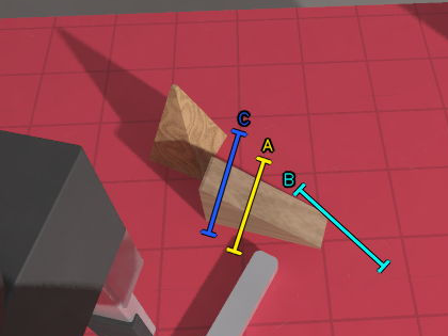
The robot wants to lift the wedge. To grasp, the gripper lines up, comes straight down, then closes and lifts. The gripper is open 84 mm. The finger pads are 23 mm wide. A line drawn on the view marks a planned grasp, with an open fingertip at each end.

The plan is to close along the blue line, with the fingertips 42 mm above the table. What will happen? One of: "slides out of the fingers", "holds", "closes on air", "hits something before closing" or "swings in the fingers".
holds
